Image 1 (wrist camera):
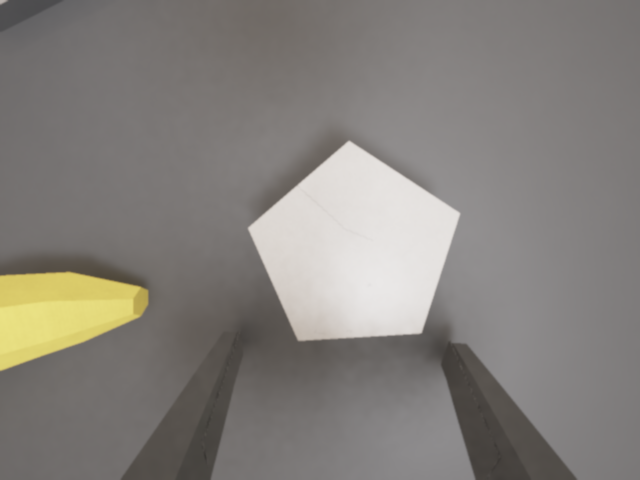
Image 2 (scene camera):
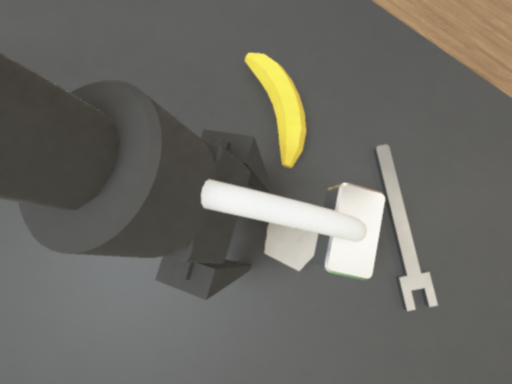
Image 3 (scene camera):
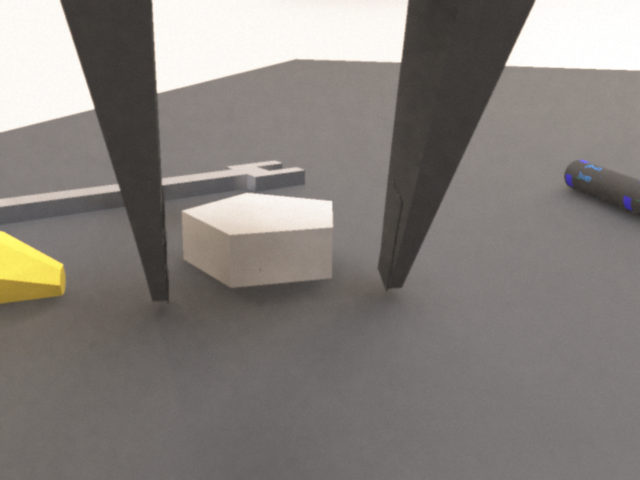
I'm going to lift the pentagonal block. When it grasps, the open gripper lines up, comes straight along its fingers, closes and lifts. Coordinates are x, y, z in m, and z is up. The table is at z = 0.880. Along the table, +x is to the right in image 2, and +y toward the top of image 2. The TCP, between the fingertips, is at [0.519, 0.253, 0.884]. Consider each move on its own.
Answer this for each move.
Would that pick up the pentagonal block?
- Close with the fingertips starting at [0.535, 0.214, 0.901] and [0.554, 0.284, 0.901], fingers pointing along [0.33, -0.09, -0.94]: No.
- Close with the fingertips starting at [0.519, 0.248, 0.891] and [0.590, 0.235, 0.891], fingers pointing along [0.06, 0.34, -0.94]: Yes.
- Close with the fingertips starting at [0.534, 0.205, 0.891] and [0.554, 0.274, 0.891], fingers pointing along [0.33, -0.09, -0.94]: Yes.
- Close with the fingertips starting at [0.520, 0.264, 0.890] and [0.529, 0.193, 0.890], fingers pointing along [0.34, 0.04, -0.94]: No.
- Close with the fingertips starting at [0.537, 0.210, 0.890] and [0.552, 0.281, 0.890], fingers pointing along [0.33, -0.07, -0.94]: Yes.
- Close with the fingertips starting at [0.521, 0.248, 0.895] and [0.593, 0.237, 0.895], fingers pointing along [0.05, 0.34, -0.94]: Yes.
